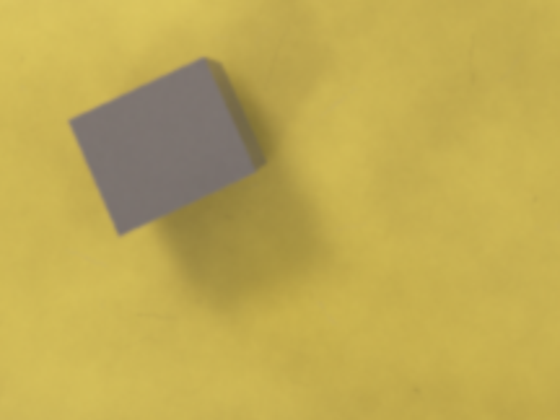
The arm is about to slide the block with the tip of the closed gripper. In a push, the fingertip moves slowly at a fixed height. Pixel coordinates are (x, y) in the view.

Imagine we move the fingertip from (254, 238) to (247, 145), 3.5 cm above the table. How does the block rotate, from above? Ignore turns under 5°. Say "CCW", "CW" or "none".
CCW

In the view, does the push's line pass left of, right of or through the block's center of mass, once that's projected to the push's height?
Right of it

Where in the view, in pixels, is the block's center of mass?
(174, 142)

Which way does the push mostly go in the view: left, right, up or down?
up
